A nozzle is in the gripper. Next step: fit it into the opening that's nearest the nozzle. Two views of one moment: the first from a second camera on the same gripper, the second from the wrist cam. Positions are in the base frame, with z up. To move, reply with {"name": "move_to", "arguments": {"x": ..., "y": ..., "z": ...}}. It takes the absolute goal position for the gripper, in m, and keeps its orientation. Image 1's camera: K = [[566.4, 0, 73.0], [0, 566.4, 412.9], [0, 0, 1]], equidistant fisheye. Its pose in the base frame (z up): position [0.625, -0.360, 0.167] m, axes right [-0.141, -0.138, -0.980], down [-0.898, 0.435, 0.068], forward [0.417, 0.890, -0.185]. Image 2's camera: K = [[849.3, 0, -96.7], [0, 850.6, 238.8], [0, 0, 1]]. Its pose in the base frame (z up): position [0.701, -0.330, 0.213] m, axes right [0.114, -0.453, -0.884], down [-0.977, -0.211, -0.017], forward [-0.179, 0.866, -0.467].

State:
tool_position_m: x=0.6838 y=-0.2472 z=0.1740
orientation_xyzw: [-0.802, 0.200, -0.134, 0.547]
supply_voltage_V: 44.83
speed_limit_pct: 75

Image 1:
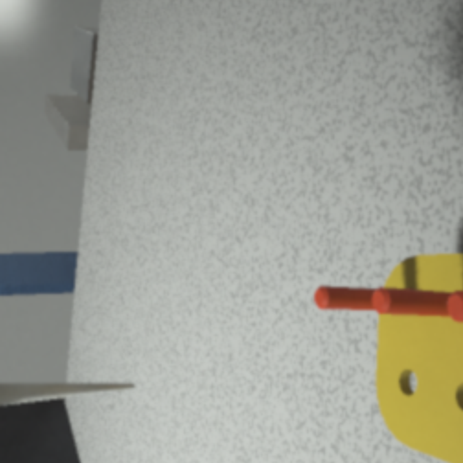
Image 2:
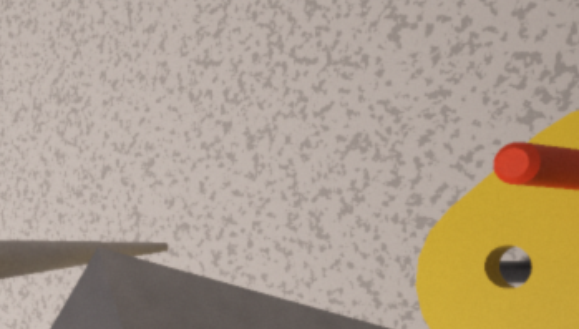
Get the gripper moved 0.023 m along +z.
{"name": "move_to", "arguments": {"x": 0.6838, "y": -0.2472, "z": 0.1970}}
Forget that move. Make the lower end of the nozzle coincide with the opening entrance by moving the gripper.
{"name": "move_to", "arguments": {"x": 0.6810, "y": -0.2460, "z": 0.0873}}
